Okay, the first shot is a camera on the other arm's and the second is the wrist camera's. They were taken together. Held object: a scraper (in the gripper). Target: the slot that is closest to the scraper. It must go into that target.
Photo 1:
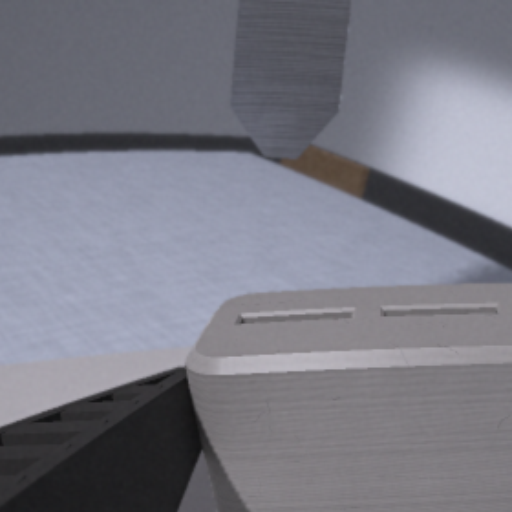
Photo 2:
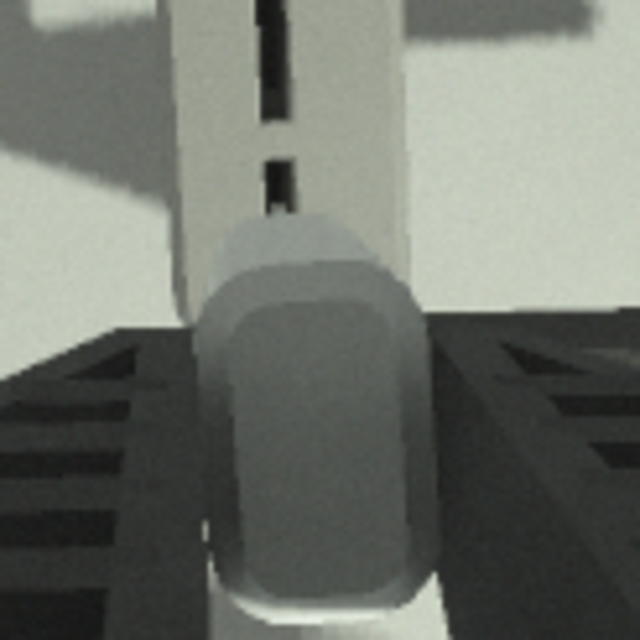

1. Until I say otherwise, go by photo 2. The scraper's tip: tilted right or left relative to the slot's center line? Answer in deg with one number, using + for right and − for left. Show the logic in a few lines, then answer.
Tip at (282, 271)
50 mm back along its center line: (290, 309)
If it were straight, that would be at (301, 374)
The difference has a component of 11.5 px left
At about 10.21 px/mm, that's 11.5 / 10.21 = 1.1 mm
Its rear end leans asin(1.1 / 50) = 1° that way, so its tip points right
So: 1
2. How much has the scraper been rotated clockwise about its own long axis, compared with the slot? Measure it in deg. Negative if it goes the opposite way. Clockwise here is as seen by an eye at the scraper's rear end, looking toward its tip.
-2
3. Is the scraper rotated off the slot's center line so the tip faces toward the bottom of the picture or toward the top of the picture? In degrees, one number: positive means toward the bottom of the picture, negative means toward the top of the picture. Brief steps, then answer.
Tip at (282, 271)
50 mm back along its center line: (290, 309)
If it were straight, that would be at (301, 374)
The difference has a component of 63.9 px toward the top of the picture
At about 9.89 px/mm, that's 63.9 / 9.89 = 6.5 mm
Its rear end leans asin(6.5 / 50) = 7° that way, so its tip points toward the bottom of the picture
So: 7
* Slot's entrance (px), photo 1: (295, 315)
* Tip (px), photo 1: (281, 157)
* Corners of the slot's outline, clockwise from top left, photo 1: (242, 314), (352, 308), (351, 316), (238, 322)
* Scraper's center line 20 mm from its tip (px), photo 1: (291, 34)
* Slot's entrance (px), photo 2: (280, 229)
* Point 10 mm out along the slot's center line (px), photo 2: (283, 243)
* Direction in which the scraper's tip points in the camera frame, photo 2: [0.00, -0.25, 0.97]
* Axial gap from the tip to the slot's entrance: 26.9 mm
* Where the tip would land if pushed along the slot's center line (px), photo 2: (275, 232)
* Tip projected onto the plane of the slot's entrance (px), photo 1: (294, 313)
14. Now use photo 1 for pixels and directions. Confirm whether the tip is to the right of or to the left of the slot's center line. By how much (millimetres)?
Left, 0.2 mm
